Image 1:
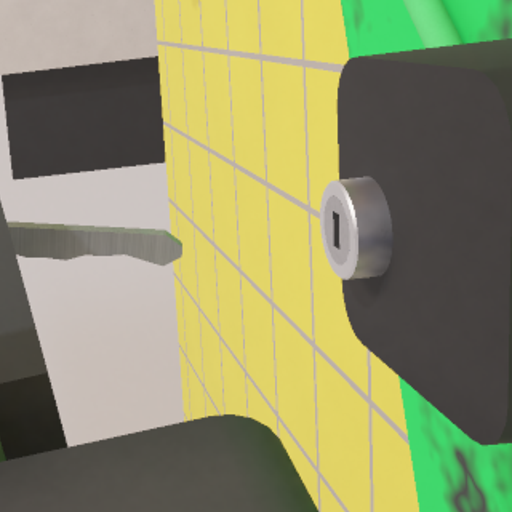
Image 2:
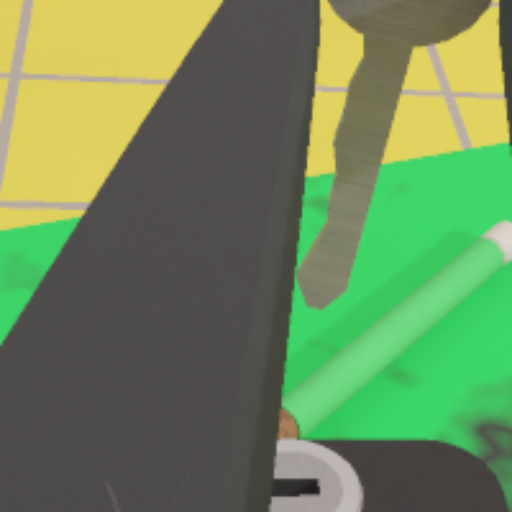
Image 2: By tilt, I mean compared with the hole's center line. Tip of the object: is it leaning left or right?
Left.

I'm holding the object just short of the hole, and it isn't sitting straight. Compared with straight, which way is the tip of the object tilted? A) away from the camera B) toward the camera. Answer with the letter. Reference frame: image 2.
B

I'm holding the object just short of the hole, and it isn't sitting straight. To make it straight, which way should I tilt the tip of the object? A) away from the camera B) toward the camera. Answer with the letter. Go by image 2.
A

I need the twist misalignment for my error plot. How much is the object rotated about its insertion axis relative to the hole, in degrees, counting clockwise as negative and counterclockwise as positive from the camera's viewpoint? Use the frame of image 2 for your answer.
-9°
